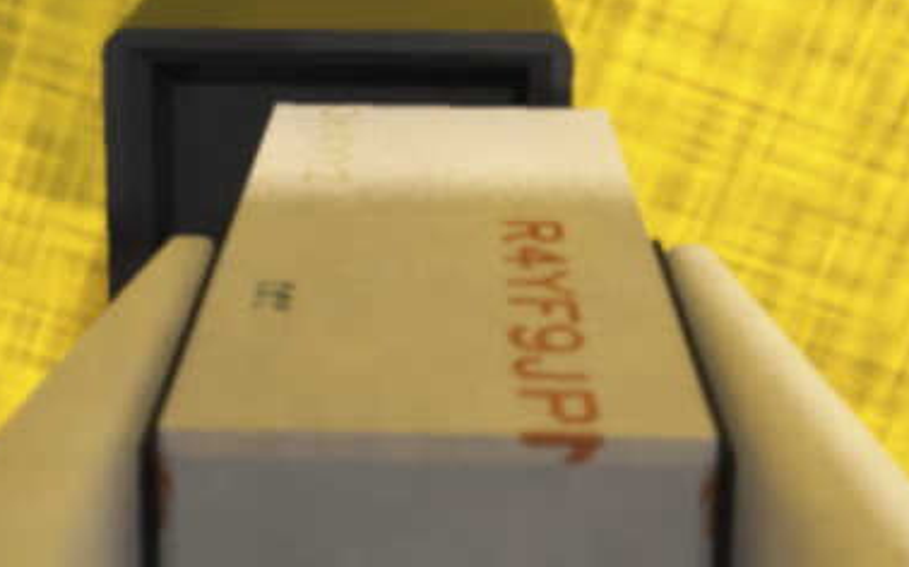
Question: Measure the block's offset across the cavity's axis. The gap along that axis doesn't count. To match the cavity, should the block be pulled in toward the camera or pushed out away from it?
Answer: Pushed out
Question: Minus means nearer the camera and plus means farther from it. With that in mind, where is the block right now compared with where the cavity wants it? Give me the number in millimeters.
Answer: -1 mm
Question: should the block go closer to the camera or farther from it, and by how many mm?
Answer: farther from the camera, 1 mm
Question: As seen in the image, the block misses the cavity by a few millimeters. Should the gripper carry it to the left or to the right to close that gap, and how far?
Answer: To the left, 8 mm
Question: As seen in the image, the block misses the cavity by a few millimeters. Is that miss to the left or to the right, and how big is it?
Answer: To the right, 8 mm
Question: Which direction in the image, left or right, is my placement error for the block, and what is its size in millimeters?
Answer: Right, 8 mm
